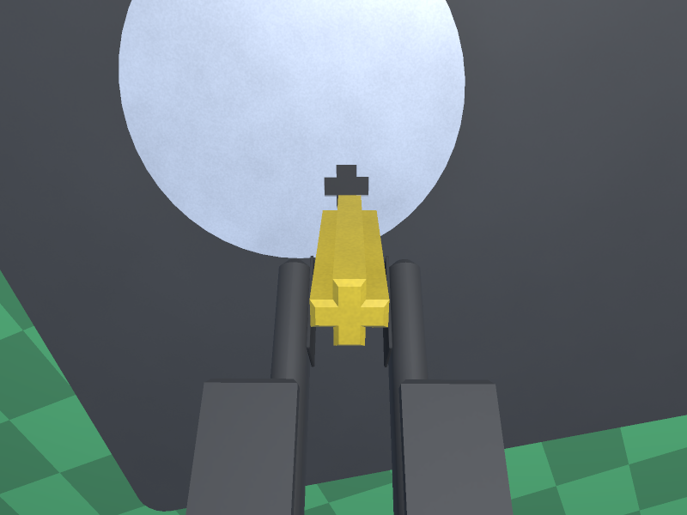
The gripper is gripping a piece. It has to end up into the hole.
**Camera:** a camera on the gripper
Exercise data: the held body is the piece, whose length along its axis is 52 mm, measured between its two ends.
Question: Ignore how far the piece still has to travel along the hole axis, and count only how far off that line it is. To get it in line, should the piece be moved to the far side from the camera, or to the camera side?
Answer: To the far side from the camera, 2.6 mm.
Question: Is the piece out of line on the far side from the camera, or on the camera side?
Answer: On the camera side, 2.6 mm.
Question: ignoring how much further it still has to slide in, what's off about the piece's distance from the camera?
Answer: it's too close
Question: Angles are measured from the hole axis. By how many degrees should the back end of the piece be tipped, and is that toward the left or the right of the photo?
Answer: 2°, toward the right.
